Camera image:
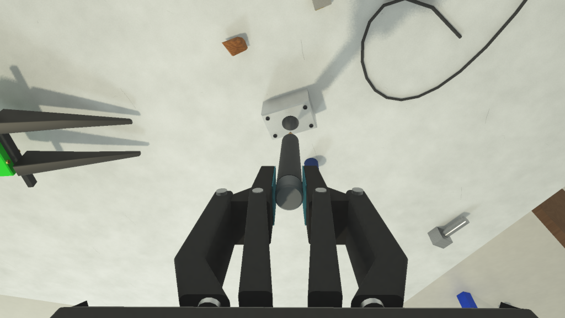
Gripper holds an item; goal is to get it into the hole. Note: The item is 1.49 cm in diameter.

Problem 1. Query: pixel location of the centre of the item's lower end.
(290, 132)

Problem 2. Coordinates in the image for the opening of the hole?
(290, 123)

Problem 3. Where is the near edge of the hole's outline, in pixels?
(290, 115)

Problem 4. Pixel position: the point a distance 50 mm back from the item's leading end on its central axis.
(290, 146)

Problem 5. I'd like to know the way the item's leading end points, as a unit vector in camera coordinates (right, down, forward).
[0.03, -0.33, 0.94]

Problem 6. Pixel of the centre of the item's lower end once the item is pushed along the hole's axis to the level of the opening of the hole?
(290, 123)

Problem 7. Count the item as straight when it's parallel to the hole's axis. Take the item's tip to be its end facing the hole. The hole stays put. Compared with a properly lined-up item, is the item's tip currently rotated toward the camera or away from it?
The tip is rotated 19.7° away from the camera.

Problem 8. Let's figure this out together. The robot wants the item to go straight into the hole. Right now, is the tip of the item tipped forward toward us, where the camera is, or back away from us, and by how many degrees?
Back away from us, 19.7 degrees.
